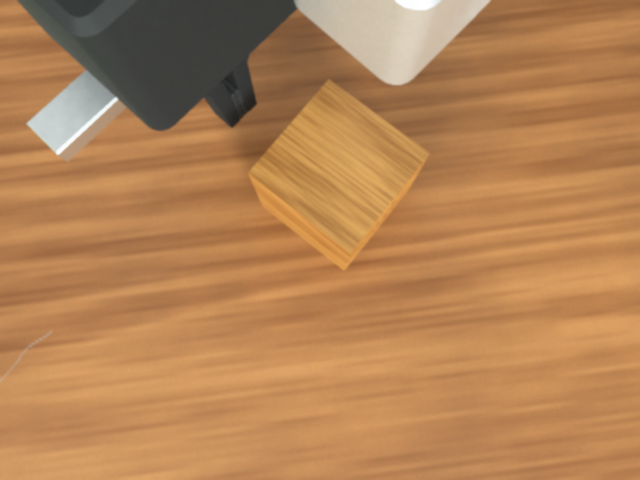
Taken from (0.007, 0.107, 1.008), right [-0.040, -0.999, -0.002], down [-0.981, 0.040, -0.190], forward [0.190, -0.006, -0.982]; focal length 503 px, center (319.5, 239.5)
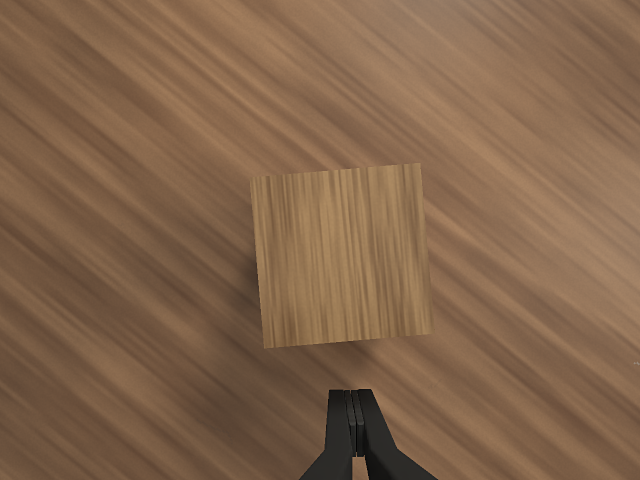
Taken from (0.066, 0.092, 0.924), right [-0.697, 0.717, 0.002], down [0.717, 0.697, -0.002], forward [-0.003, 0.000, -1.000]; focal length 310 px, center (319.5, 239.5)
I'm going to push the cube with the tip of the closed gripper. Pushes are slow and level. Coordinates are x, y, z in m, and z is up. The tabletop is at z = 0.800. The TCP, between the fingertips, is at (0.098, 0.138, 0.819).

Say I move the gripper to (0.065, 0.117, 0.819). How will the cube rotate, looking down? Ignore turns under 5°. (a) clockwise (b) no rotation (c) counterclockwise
c

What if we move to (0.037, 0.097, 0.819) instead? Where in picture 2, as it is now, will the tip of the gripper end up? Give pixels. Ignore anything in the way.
(390, 190)

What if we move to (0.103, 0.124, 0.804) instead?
(312, 366)

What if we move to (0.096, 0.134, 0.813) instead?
(346, 382)

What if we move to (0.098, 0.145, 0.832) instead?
(373, 444)

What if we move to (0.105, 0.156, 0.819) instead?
(376, 456)
